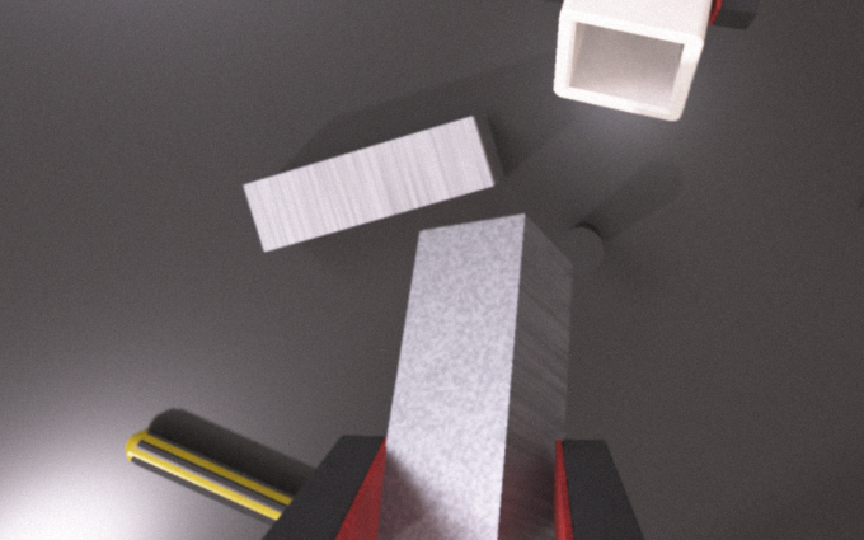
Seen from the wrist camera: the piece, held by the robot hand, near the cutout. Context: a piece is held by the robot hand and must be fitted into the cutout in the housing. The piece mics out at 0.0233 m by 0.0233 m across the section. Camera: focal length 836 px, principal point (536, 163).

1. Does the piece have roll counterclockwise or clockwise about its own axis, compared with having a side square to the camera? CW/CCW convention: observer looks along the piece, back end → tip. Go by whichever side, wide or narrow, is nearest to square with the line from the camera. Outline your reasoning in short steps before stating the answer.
Across its tip, its midline runs from (451, 253) to (547, 238)
Square to the camera, that would run from (444, 240) to (552, 251)
So it's rolled about 30° counterclockwise
Answer: counterclockwise
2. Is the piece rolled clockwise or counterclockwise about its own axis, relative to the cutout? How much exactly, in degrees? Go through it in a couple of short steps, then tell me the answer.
Across its tip, its midline runs from (451, 253) to (547, 238)
Matched to the cutout, that would run from (444, 242) to (552, 250)
So it's rolled about 27° counterclockwise
Answer: counterclockwise, 27°
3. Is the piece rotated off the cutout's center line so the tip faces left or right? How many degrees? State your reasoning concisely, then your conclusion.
Tip at (498, 246)
50 mm back along its center line: (471, 505)
If it were straight, that would be at (422, 497)
The difference has a component of 50.4 px right
At about 5.76 px/mm, that's 50.4 / 5.76 = 8.8 mm
Its back end leans asin(8.8 / 50) = 10° that way, so its tip points left
Answer: left, 10°
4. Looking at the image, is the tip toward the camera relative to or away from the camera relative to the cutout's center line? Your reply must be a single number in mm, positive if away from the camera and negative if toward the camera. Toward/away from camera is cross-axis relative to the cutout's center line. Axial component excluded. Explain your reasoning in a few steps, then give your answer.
Tip at (498, 246), cutout at (623, 69)
Gap along the axis ≈ 46.5 mm
Pushed straight in, it lands at (551, 72)
Its miss has a component of 21.2 px away from the camera
Scale that way ≈ 2.71 px/mm
Offset = 21.2 / 2.71 = 7.8 mm
Answer: 7.8
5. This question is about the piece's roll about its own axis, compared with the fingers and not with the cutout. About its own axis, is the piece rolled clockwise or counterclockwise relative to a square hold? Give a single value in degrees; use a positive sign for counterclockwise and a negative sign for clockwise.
26
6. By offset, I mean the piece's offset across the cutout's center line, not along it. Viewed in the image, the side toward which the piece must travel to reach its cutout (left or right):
Right
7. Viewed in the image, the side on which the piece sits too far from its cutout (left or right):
Left
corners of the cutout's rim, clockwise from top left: (575, 23), (685, 46), (666, 111), (568, 90)
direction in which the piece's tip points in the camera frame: [0.07, -0.85, 0.53]
